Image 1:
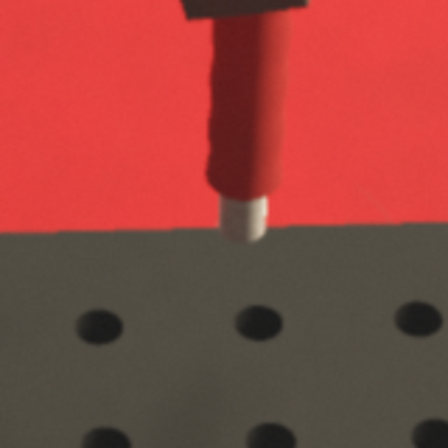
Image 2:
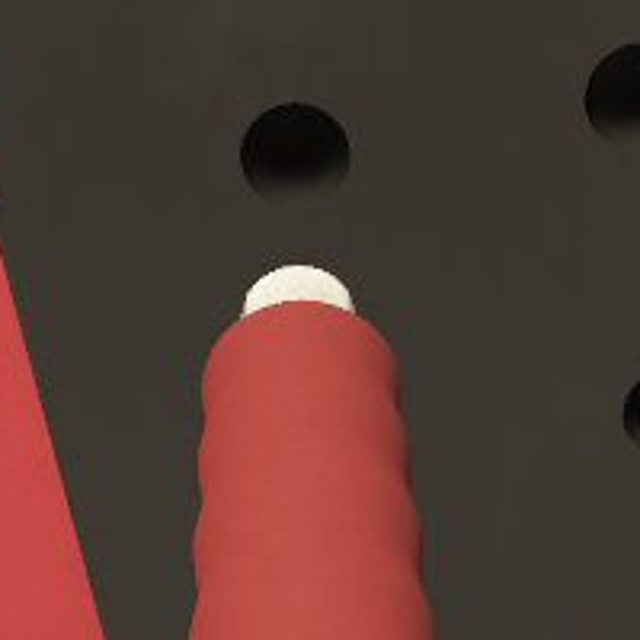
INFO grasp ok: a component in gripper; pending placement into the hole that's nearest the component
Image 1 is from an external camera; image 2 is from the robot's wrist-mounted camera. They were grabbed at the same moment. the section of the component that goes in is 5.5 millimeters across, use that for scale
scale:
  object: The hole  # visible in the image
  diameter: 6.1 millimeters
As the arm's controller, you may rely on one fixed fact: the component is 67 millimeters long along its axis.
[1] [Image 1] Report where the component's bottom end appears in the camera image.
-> (240, 227)
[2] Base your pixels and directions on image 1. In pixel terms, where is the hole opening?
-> (258, 323)
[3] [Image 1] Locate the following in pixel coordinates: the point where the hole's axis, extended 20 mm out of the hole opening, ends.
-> (265, 206)
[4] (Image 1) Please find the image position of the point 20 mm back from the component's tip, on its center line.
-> (247, 103)
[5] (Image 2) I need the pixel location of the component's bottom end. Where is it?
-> (298, 316)
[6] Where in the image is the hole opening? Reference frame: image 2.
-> (295, 156)
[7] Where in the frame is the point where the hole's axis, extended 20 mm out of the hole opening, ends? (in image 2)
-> (302, 296)
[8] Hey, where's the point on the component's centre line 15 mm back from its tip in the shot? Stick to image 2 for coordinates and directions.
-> (304, 453)
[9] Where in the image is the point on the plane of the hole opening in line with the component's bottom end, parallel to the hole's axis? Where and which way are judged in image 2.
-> (293, 204)
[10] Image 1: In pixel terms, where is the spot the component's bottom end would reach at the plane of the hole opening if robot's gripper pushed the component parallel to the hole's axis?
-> (235, 320)
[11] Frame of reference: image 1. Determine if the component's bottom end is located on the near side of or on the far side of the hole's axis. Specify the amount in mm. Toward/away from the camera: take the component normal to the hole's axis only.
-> 0.3 mm to the far side
